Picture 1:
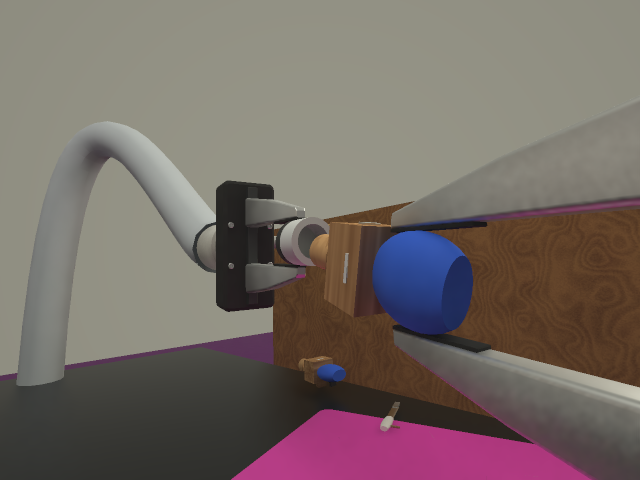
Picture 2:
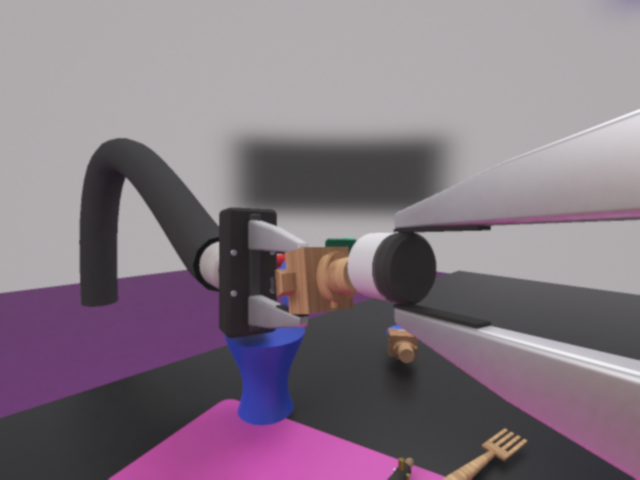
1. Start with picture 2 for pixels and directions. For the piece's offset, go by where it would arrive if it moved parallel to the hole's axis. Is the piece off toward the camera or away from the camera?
away from the camera
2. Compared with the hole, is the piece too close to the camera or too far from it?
Too far
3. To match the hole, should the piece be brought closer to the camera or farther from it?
Closer
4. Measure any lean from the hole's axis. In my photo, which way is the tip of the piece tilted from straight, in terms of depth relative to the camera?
Toward the camera
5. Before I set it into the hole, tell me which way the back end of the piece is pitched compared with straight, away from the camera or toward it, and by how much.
Away from the camera by 2°
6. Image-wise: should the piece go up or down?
Up
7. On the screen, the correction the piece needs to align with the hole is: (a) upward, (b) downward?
(a) upward
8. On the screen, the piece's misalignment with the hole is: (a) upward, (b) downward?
(b) downward
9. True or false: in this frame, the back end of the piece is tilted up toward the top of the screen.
False
